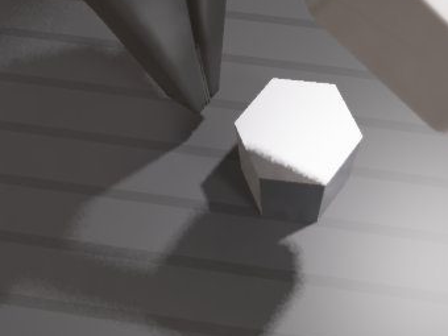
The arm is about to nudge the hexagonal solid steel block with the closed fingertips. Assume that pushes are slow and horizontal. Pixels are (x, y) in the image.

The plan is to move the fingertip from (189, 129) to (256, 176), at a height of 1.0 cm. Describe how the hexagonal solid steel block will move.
It slides, and turns counterclockwise by about 15° (seen from above).

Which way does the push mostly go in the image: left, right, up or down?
right
